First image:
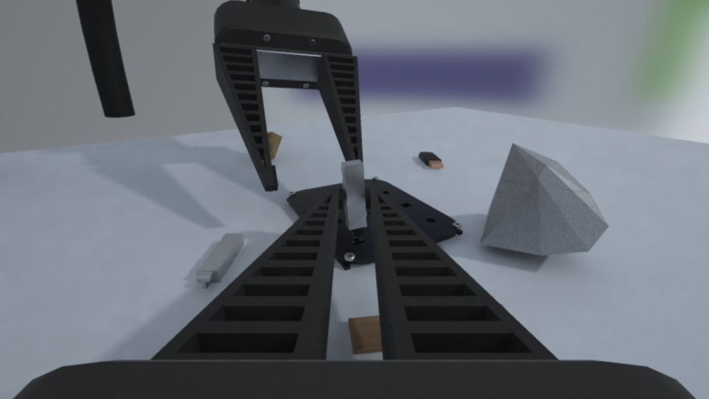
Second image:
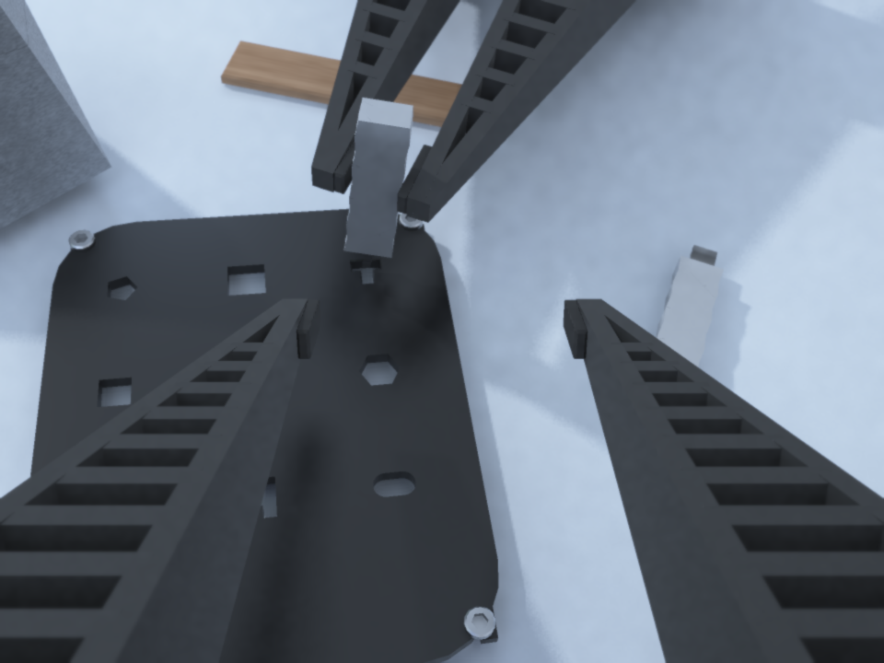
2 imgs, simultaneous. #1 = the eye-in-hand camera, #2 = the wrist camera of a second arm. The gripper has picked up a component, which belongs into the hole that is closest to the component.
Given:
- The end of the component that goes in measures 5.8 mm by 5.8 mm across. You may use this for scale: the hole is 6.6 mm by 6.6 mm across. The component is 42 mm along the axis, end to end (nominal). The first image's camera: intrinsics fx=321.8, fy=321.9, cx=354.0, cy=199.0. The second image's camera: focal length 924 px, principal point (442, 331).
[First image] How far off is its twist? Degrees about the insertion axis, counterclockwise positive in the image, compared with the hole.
-12.2
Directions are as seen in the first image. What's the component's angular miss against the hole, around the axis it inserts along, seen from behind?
12.2 degrees clockwise
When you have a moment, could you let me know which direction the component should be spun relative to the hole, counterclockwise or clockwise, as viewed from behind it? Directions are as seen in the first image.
Counterclockwise
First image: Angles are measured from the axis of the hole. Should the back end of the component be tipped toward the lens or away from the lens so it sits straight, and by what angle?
Away from the lens, 2.3°
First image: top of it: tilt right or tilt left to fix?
right
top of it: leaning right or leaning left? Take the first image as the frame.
left
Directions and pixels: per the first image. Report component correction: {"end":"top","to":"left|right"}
{"end":"top","to":"right"}
